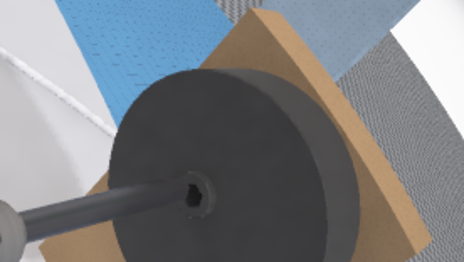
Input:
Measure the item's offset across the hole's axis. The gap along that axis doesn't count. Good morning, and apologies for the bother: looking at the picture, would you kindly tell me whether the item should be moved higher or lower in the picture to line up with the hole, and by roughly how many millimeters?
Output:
Lower, by 3.7 mm
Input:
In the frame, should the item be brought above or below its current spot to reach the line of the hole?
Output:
Below
